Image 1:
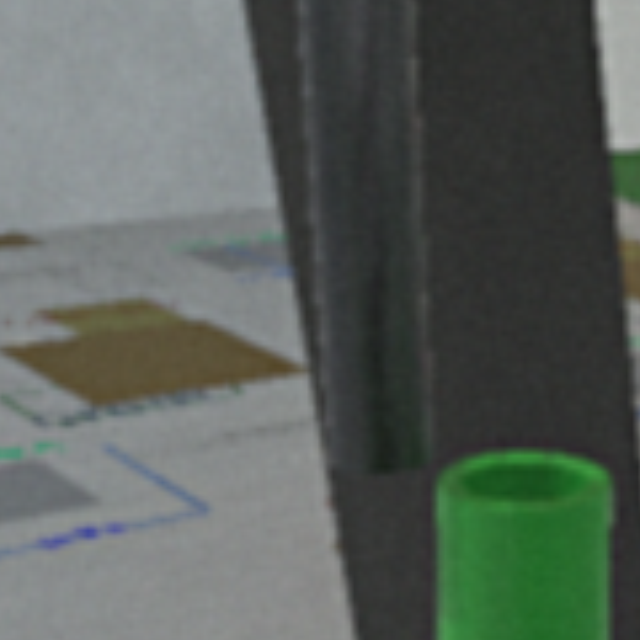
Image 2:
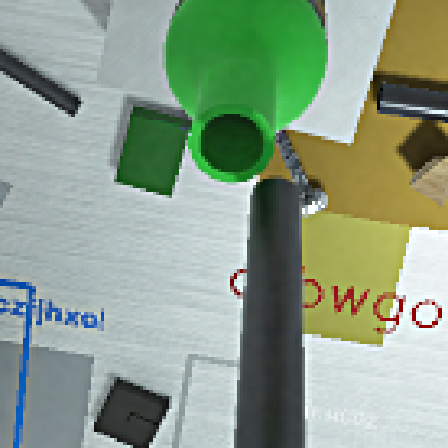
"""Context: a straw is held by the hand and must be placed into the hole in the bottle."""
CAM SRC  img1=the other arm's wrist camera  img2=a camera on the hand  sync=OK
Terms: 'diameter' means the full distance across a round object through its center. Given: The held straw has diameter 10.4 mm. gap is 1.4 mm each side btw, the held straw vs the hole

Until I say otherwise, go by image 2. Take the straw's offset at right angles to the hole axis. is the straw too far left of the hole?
no

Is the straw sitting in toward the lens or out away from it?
out

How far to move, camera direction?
10.6 mm toward the camera.

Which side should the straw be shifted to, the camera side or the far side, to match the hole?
The camera side, 10.6 mm.
